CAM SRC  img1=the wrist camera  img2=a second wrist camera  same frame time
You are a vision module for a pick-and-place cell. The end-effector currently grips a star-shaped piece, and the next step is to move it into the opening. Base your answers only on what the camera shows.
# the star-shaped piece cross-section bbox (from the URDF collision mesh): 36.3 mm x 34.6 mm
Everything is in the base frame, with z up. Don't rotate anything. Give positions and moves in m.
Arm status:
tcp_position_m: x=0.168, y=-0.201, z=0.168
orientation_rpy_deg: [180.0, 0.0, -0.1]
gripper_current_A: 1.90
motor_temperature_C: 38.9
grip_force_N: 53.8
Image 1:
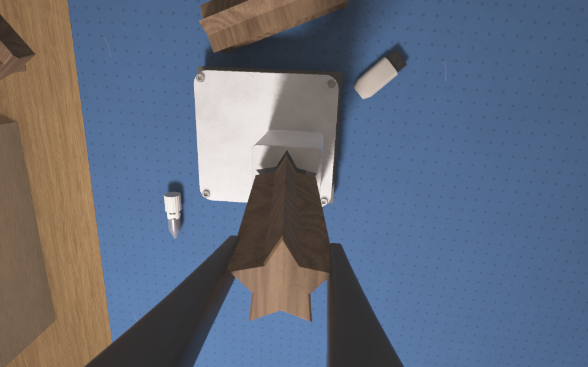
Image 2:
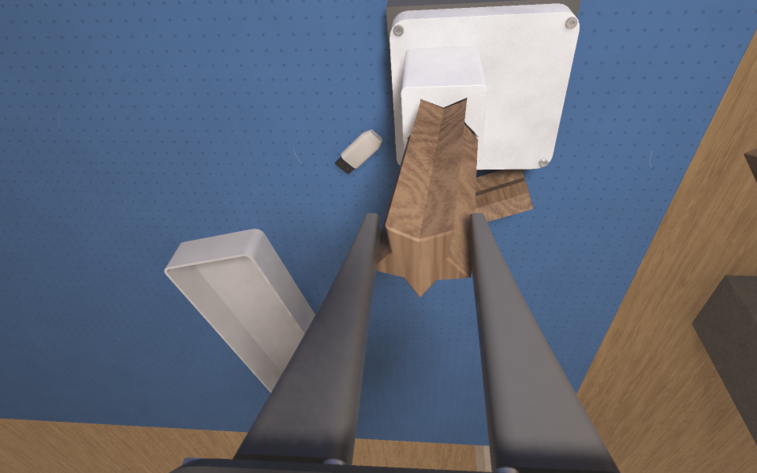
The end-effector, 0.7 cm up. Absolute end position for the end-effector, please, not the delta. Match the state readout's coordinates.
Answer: x=0.168, y=-0.201, z=0.175
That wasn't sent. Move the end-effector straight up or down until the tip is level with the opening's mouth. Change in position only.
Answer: x=0.000, y=0.000, z=-0.003
